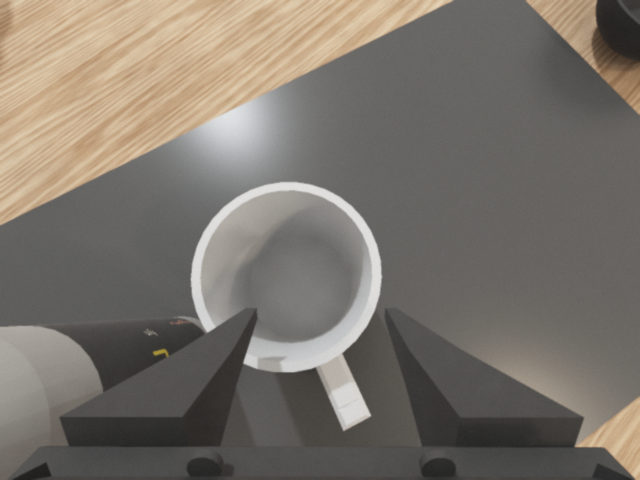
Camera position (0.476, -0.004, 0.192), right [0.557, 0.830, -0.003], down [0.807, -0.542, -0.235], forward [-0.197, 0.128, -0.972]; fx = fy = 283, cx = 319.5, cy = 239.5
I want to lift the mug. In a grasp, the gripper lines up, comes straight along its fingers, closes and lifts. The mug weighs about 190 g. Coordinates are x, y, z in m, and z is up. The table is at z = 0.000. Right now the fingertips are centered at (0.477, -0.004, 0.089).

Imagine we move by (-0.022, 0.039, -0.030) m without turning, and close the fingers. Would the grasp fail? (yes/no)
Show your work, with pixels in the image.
Open fingertips: (315, 227) and (407, 227)
Their height above the table: 0.059 m
Way in: clear.
The fingers overlap it by 0.027 m from their tips.
Width at the pads: 0.011 m
Once gripped, the pads press on it about 10° from head-on.
Weight: about 190 g
Center of mass: (301, 291)
The pads can hold that.
Answer: no
